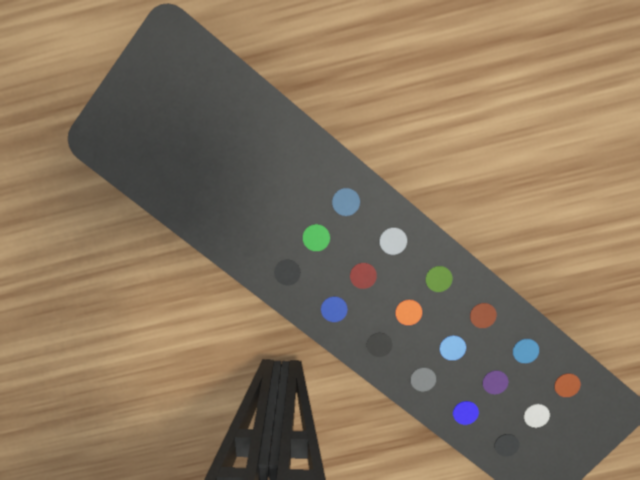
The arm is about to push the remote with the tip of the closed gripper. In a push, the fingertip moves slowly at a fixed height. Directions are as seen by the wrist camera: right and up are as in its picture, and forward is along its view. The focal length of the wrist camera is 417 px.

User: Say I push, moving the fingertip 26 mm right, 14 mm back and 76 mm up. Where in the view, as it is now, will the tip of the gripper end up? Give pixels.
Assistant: [371, 108]

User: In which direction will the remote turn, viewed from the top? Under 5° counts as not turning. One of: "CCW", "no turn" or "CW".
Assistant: CW
